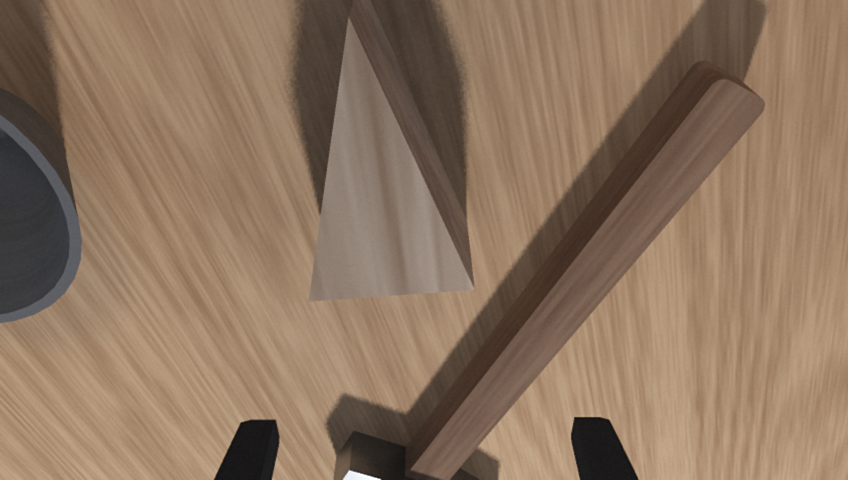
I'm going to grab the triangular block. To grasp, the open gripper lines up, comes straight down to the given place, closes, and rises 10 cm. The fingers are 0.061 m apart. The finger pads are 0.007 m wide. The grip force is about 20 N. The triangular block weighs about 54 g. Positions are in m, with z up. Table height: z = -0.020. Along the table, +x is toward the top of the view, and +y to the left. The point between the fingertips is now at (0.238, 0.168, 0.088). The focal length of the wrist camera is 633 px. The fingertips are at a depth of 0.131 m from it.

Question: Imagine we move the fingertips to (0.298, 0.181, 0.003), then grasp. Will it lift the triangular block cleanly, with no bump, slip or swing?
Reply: Yes.

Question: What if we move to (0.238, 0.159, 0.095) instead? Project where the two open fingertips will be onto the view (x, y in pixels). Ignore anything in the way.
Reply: (316, 454) and (622, 452)

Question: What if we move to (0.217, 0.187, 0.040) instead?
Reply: (253, 339) and (465, 337)

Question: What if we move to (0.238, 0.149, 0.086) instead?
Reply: (369, 418) and (658, 416)

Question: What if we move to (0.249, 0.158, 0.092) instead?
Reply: (322, 403) and (638, 401)

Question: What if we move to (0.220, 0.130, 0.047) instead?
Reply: (452, 349) and (672, 347)

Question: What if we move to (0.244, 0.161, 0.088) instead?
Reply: (307, 408) and (610, 405)
